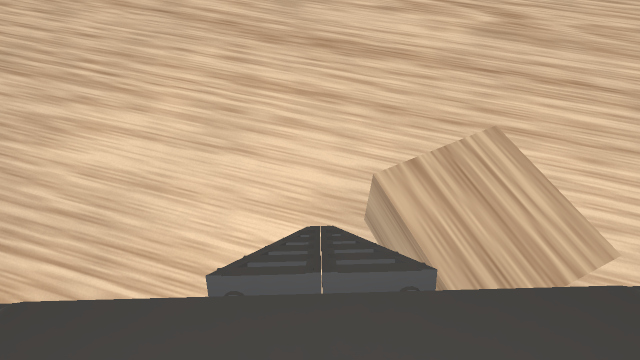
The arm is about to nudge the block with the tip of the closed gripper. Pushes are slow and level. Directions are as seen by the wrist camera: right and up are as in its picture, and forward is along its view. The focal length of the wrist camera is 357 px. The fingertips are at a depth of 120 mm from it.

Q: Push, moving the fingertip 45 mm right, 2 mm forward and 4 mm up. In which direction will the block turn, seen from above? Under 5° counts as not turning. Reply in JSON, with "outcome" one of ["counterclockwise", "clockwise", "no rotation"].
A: {"outcome": "no rotation"}

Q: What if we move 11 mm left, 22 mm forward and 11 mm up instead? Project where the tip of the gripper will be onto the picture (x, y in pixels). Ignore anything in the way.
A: [292, 198]
